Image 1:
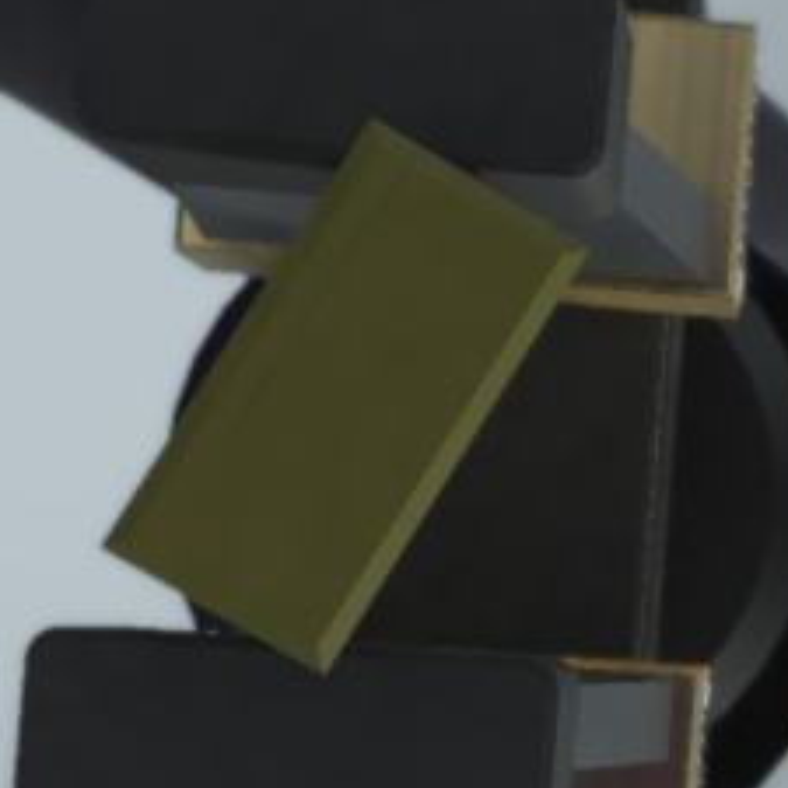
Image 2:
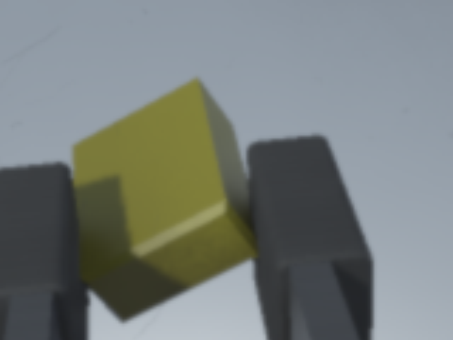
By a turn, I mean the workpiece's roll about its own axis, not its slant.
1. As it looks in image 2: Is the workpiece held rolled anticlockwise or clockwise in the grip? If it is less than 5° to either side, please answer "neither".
Anticlockwise

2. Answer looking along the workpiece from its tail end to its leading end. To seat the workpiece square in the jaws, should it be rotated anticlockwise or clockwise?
Clockwise

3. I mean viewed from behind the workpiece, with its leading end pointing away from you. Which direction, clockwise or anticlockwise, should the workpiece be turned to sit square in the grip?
Clockwise
